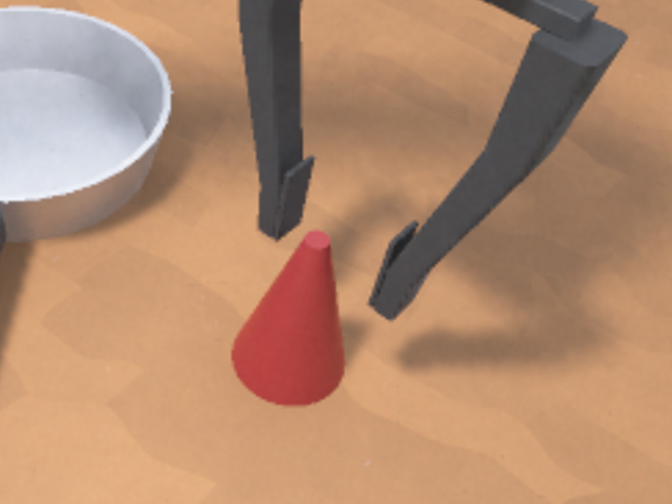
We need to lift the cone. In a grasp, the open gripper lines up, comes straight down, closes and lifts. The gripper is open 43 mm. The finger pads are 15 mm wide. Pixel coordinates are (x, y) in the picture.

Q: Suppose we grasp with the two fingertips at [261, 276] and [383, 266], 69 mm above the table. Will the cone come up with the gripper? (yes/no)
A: no
